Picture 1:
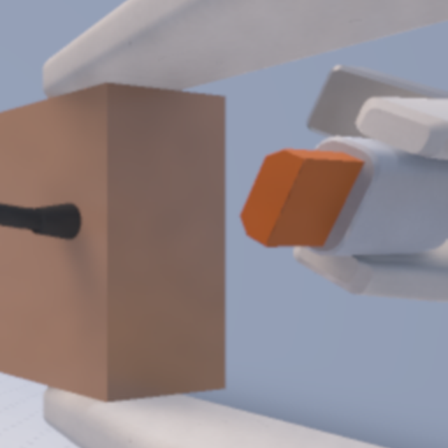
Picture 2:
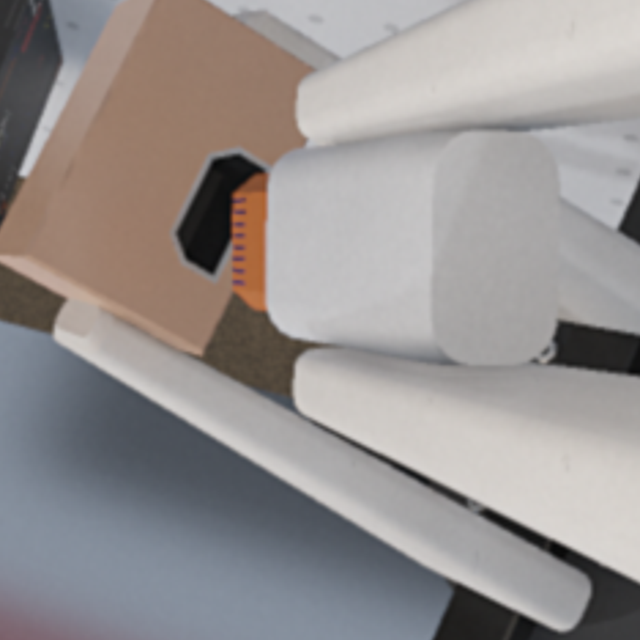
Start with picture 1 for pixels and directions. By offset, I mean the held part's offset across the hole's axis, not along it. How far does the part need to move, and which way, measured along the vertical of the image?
5 mm toward the bottom
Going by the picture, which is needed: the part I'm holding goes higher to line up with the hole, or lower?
lower
